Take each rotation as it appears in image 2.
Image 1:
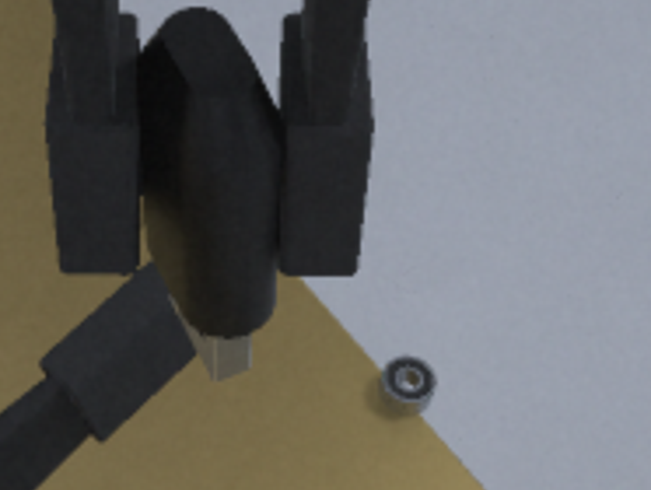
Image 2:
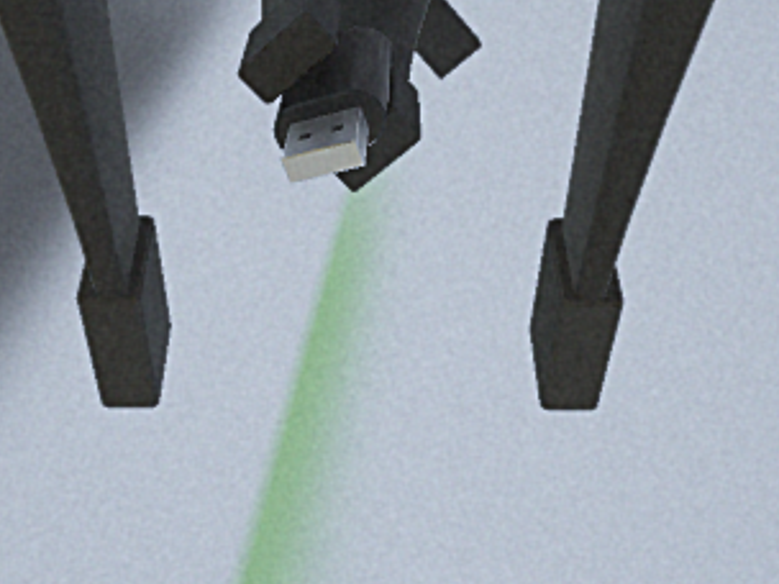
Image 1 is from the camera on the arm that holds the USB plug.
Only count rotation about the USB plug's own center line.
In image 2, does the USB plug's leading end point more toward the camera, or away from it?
toward
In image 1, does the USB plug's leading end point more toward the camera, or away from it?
away
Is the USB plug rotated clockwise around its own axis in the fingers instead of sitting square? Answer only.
yes
